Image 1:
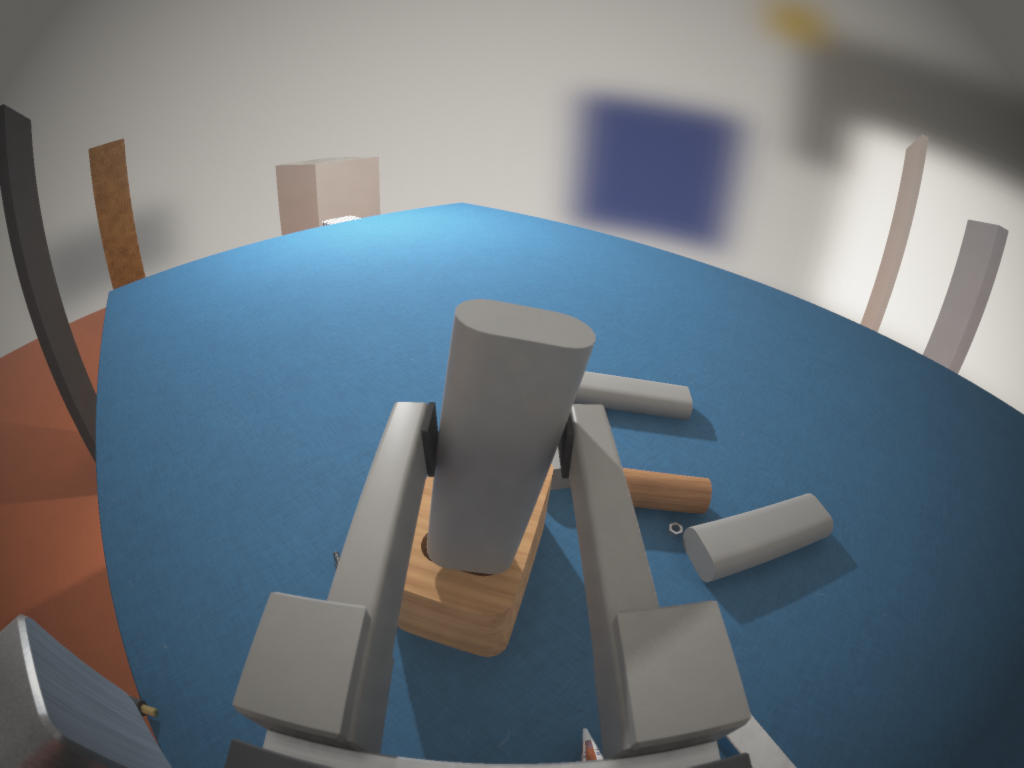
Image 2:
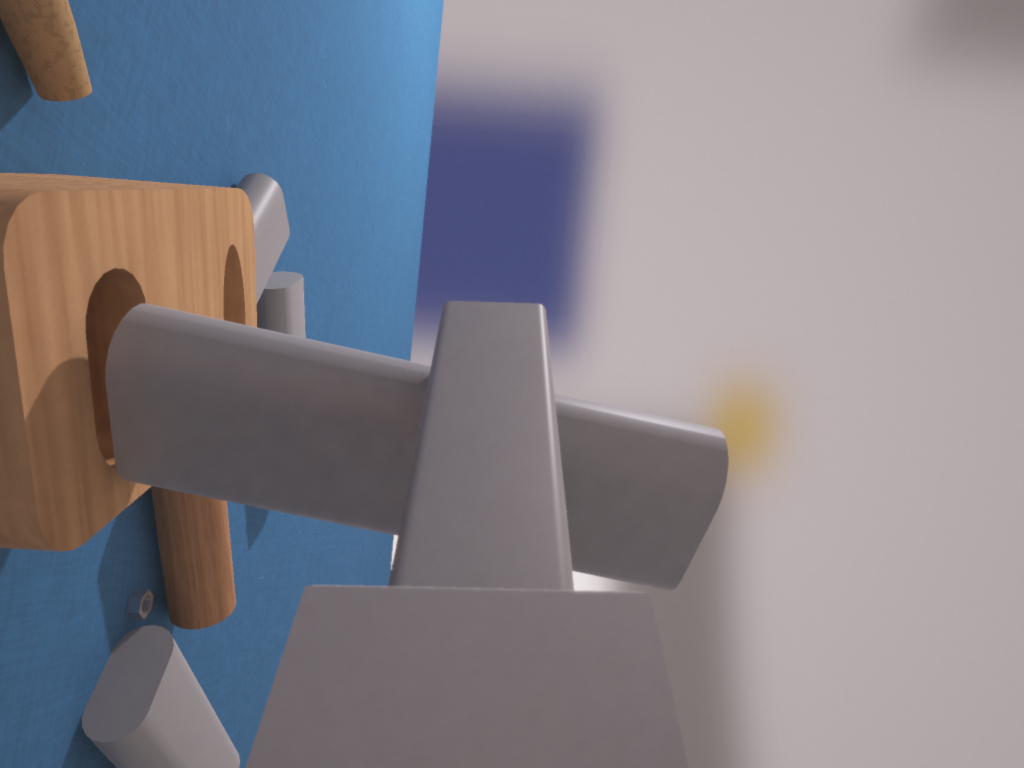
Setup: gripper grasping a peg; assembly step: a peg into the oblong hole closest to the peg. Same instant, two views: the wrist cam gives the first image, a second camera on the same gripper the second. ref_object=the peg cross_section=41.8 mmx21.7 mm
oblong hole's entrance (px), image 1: (463, 550)
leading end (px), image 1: (470, 552)
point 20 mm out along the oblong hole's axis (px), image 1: (462, 525)
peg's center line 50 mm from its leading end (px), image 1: (486, 486)
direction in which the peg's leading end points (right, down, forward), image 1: [-0.20, 0.80, 0.57]
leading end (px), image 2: (139, 395)
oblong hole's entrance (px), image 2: (123, 370)
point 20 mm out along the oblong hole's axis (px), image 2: (217, 376)
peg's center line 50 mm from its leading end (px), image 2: (370, 444)
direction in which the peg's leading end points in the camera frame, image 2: [-0.97, -0.21, -0.06]
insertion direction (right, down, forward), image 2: [-1.00, -0.07, -0.03]
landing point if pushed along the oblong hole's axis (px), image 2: (118, 393)
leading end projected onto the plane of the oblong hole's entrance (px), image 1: (470, 557)
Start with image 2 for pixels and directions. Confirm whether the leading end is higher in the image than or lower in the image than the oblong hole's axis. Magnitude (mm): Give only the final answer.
lower, 5.1 mm
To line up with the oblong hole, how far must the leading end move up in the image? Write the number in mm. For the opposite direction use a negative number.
+5.1
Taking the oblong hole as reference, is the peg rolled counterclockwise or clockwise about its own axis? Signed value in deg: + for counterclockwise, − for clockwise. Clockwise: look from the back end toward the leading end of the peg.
+15
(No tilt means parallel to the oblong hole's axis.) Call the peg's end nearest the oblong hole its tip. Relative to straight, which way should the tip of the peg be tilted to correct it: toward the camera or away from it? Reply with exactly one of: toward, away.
away
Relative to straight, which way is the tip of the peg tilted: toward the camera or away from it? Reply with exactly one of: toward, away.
toward
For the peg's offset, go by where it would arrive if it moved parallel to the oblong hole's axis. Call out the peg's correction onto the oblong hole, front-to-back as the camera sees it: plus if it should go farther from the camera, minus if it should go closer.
+1.1 mm
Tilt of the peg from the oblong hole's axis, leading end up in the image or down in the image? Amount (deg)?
up, 8°
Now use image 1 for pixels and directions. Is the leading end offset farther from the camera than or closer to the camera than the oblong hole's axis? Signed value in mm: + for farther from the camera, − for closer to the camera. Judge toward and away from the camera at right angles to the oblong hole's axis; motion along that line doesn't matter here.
-4.1
